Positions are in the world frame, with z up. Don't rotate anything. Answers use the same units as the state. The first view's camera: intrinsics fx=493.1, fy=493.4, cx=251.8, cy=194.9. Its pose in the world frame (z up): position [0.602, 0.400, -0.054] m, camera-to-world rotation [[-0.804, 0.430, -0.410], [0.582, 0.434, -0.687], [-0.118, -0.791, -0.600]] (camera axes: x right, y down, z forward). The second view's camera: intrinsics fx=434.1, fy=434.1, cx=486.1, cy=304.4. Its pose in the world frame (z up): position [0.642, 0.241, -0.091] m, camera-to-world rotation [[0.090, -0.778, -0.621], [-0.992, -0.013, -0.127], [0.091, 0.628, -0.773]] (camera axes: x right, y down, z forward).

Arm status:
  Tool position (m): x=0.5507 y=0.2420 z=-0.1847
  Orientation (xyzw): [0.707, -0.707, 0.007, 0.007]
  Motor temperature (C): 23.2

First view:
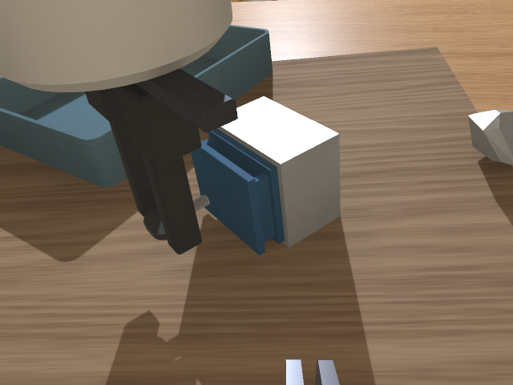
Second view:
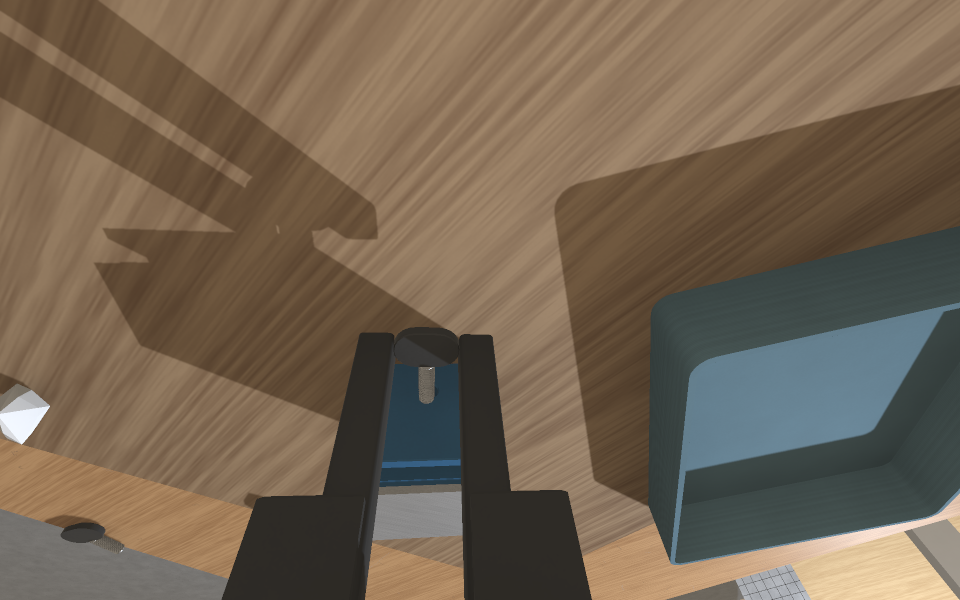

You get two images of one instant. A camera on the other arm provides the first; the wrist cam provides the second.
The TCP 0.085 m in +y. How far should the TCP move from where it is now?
x=0.0000 y=0.0850 z=0.0000
